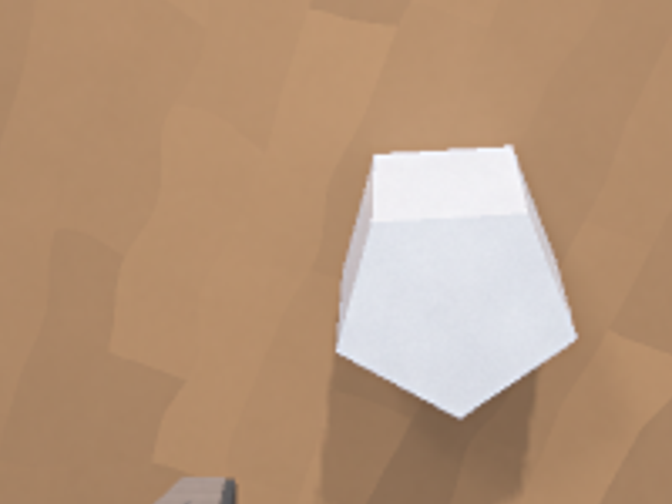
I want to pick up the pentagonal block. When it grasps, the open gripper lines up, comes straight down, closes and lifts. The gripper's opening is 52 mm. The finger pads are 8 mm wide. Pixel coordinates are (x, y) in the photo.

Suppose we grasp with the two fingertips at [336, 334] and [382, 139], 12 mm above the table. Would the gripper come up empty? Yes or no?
No
